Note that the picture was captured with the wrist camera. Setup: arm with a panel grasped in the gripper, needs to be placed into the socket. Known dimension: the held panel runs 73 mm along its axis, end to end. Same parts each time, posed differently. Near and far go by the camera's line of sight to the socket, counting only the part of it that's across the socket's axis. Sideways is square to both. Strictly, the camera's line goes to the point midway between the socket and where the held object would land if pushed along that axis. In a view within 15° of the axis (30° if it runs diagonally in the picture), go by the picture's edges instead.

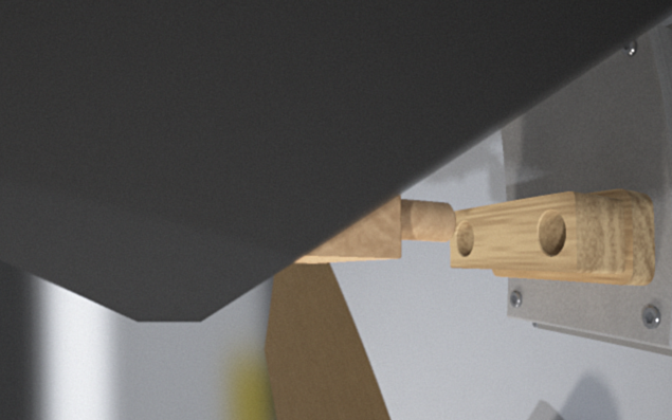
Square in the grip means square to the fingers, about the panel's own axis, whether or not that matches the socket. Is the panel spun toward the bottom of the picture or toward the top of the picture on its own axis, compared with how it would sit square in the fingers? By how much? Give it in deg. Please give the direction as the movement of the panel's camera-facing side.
25° down
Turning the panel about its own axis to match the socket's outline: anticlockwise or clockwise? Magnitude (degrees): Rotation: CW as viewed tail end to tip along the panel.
1° clockwise
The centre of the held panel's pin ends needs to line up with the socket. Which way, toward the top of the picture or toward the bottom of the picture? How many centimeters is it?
0.06 cm down
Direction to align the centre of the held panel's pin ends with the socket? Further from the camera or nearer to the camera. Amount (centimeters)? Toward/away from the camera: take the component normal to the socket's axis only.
0.70 cm nearer
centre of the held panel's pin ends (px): (410, 228)
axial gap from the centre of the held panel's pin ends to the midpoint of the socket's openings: 1.97 cm

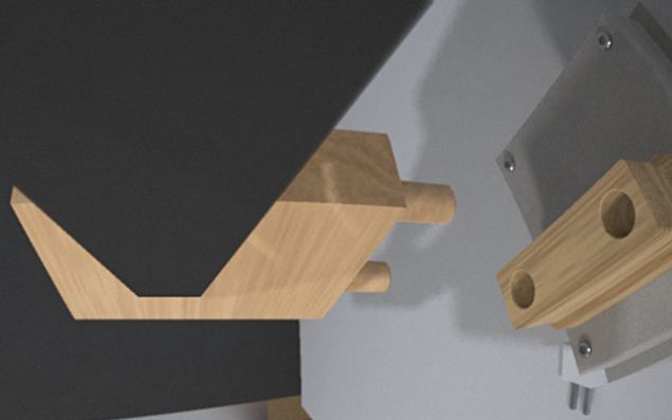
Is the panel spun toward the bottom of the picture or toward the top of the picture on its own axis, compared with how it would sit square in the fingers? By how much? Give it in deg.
0°
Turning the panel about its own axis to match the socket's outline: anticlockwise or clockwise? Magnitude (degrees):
2° anticlockwise
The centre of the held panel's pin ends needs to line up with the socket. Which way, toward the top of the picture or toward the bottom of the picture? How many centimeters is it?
0.46 cm down
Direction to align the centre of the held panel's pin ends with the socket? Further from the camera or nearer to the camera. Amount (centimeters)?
2.00 cm nearer
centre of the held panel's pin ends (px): (413, 245)
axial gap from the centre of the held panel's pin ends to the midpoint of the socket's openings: 2.51 cm

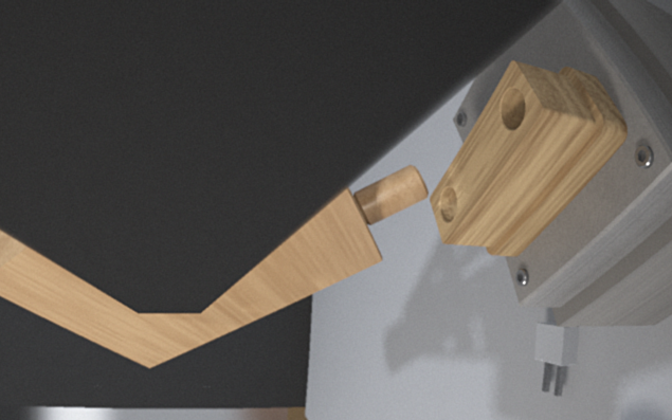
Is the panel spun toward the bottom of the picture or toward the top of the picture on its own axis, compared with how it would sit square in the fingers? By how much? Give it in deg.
5° up
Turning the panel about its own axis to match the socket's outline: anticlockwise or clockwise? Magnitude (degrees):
4° clockwise
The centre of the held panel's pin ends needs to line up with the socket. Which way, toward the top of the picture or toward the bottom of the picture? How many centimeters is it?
0.47 cm down
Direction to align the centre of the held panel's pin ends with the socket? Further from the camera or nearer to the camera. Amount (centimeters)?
1.47 cm further
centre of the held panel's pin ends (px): (404, 126)
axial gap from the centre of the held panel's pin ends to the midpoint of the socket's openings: 2.53 cm

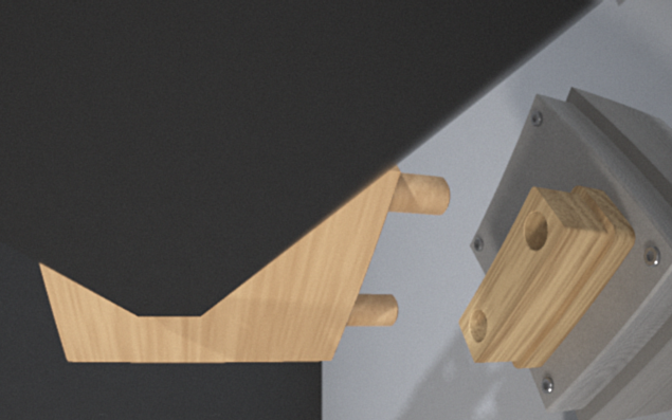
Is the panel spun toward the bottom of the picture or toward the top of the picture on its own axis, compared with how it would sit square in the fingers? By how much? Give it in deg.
20° up
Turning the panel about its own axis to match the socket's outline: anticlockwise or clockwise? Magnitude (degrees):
0°
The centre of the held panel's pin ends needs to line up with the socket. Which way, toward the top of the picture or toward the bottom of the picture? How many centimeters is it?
0.43 cm down
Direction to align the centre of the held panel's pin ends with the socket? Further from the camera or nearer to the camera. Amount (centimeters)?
0.51 cm further
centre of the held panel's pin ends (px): (416, 258)
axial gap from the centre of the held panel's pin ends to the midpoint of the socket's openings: 2.76 cm

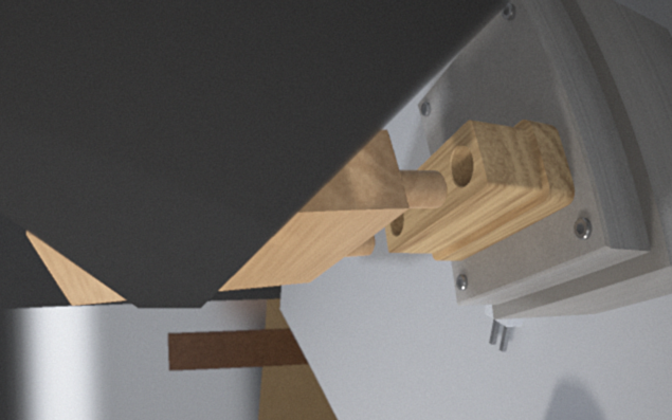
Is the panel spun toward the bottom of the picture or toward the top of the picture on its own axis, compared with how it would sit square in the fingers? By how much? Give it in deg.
10° down
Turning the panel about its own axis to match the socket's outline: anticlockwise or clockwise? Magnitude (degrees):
0°
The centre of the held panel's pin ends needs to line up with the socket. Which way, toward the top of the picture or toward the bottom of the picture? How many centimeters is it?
0.52 cm up
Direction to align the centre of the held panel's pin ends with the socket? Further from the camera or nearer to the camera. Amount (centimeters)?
0.18 cm further
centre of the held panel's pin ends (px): (399, 217)
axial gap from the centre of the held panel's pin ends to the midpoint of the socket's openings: 0.76 cm

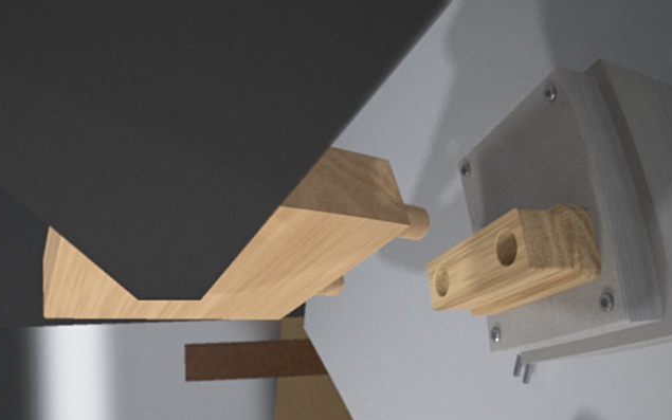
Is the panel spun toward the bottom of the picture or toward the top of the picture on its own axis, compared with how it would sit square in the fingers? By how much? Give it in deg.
1° up
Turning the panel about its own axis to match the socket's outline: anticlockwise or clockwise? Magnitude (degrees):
9° clockwise
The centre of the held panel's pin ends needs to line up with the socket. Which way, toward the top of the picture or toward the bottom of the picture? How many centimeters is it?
0.27 cm down
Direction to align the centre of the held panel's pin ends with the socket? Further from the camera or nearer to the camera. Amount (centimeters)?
0.08 cm nearer
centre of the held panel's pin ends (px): (375, 255)
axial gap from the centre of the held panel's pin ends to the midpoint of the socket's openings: 2.71 cm

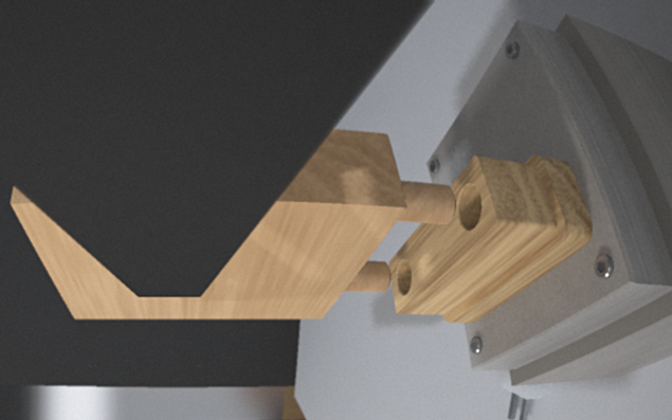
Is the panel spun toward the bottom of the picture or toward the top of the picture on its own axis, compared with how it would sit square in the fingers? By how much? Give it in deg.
0°
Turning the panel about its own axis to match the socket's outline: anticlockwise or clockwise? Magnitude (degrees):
0°
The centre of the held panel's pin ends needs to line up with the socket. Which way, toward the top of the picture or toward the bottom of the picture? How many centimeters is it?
0.00 cm
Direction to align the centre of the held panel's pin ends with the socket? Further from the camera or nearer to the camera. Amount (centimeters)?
0.00 cm
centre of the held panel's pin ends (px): (413, 245)
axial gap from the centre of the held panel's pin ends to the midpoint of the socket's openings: 0.47 cm

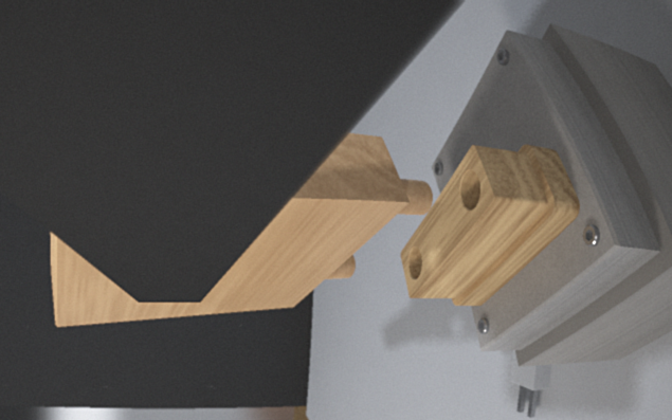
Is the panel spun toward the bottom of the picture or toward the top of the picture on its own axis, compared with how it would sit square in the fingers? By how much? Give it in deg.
1° up
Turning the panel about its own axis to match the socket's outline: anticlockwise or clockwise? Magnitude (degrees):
4° anticlockwise
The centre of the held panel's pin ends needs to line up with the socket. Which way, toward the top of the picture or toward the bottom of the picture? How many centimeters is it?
0.15 cm up
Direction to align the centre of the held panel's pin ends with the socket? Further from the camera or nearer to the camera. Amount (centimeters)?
0.23 cm nearer
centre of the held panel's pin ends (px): (382, 234)
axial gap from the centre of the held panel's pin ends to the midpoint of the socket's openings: 1.41 cm
